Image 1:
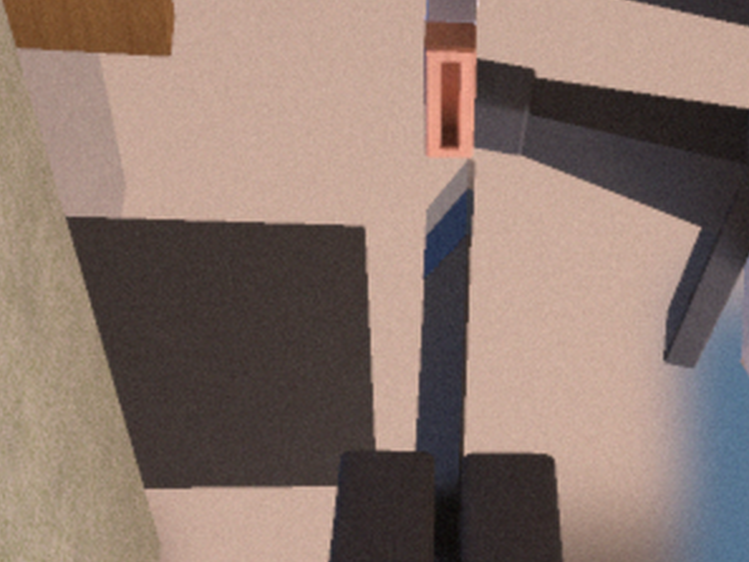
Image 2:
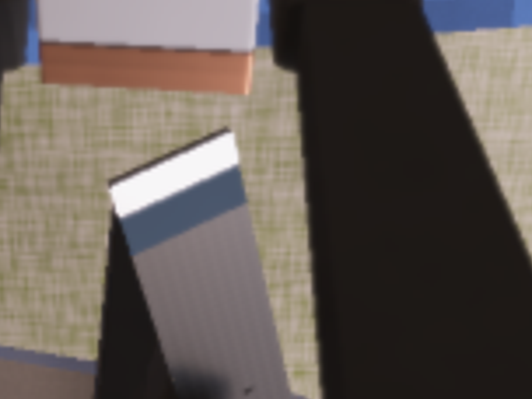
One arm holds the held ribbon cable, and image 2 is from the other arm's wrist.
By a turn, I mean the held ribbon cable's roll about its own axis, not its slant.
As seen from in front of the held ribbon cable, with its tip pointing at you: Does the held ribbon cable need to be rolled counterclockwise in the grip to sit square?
No
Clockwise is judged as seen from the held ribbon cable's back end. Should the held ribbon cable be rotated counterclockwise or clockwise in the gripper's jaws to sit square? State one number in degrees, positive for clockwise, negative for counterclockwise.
-25
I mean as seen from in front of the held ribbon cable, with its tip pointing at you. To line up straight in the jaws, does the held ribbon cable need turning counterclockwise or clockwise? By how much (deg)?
Clockwise, 25 degrees
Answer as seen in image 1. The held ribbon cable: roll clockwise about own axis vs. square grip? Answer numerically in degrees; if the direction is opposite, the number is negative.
25
